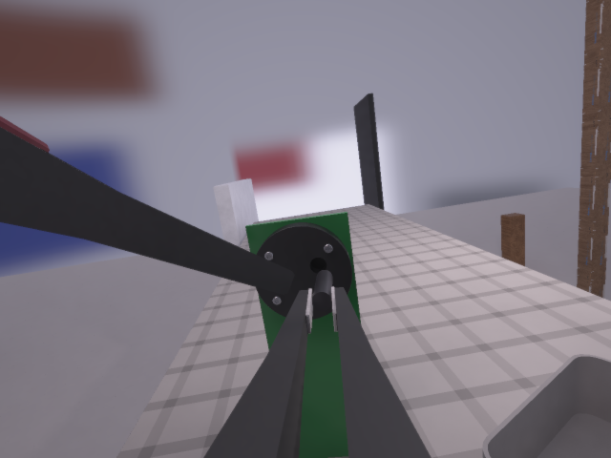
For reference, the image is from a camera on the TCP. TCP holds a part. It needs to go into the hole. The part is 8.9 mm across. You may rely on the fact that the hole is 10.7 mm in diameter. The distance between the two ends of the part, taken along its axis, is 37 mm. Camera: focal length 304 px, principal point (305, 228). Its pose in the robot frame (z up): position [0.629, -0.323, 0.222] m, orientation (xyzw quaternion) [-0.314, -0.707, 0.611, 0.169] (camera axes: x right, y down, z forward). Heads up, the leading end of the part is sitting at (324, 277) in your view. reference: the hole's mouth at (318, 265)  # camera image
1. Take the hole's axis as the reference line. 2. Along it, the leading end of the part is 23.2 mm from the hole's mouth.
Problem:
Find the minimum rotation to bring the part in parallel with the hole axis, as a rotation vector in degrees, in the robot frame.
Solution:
[-3, 3, 1]
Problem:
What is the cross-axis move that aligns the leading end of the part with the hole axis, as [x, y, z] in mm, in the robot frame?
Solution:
[2.8, -2.8, -0.4]
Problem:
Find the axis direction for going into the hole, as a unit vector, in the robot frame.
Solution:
[-0.70, -0.71, 0.00]
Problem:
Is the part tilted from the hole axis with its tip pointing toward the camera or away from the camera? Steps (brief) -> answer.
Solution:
Tip at (324, 277)
30 mm back along its center line: (322, 296)
If it were straight, that would be at (324, 301)
The difference has a component of 4.6 px toward the camera
At about 2.02 px/mm, that's 4.6 / 2.02 = 2.3 mm
Its rear end leans asin(2.3 / 30) = 4° that way, so its tip points away from the camera
Answer: away
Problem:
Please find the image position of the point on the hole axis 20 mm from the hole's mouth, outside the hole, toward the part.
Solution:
(317, 276)
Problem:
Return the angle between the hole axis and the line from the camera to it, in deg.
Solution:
19
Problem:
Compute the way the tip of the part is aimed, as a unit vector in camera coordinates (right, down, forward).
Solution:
[0.09, -0.13, 0.99]
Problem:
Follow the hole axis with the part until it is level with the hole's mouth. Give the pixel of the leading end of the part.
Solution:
(324, 264)
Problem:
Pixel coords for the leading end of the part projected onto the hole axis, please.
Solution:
(317, 279)
